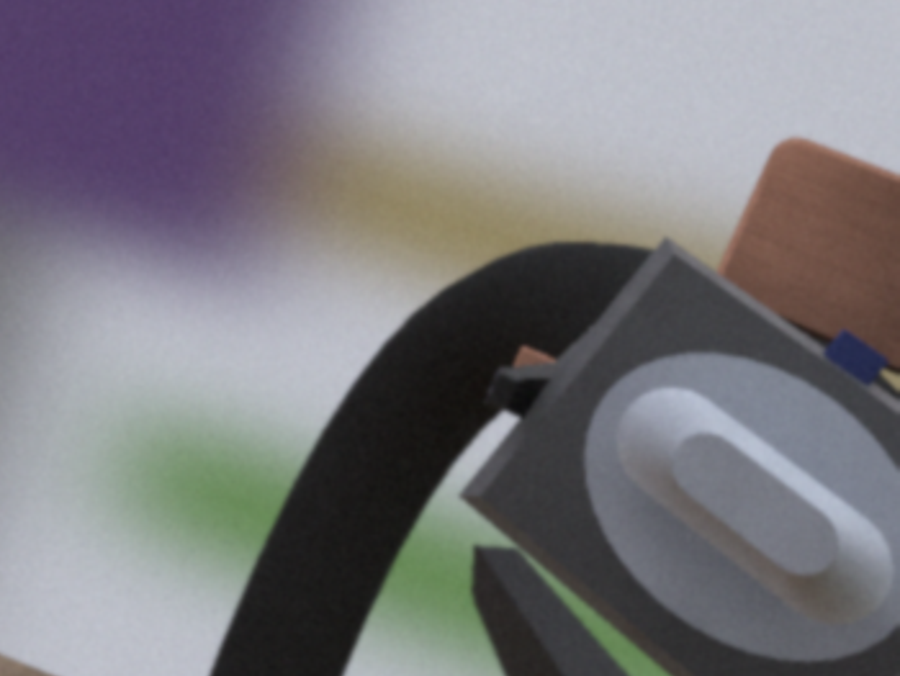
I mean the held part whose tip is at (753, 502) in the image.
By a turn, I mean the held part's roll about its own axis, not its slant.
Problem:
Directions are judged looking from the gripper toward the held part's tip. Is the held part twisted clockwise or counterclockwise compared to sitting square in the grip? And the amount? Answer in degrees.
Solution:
15.0 deg counterclockwise
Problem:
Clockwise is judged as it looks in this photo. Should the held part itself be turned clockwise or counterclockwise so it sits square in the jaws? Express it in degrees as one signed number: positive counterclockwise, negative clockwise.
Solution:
15.0
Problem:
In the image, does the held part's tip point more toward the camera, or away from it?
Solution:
toward
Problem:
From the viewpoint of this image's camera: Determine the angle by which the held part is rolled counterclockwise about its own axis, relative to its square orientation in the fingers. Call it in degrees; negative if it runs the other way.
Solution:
-15.0
